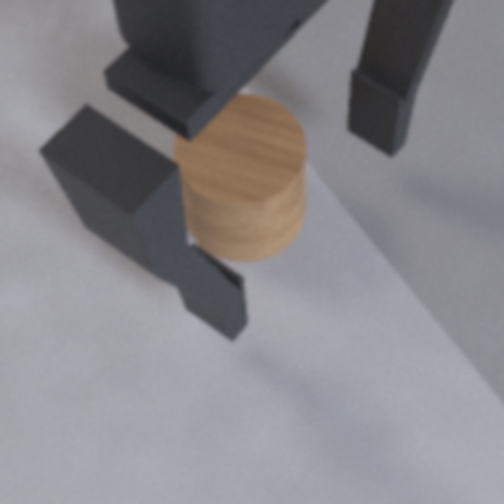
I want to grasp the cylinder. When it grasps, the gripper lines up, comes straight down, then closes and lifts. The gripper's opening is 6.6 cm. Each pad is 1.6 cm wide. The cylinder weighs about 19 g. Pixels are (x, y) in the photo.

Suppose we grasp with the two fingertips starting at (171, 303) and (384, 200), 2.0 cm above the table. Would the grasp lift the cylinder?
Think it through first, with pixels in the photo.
Way in: clear.
Between the pads: nothing. They close 0.2 cm to the side of it.
Answer: No
